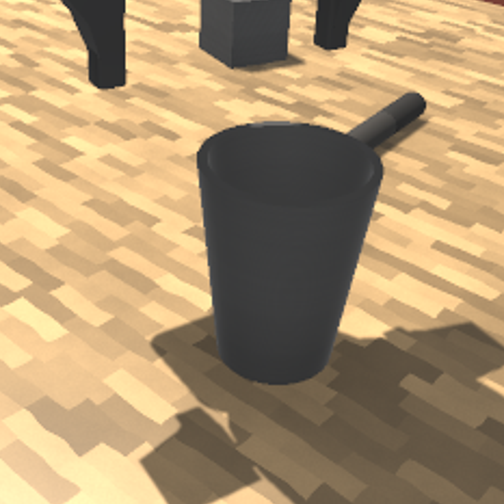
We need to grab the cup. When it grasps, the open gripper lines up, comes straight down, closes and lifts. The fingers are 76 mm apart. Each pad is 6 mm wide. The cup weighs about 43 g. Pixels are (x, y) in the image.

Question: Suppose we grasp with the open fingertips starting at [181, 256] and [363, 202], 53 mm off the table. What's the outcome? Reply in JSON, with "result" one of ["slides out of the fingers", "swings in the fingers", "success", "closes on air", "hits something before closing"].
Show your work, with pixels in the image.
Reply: Way in: clear.
The fingers overlap it by 26 mm from their tips.
Width at the pads: 60 mm
Once gripped, the pads press on it about 5° from head-on.
Weight: about 43 g
Center of mass: [281, 263], 3 mm horizontally from the middle of where it's gripped
The pads can hold that.
Answer: {"result": "success"}
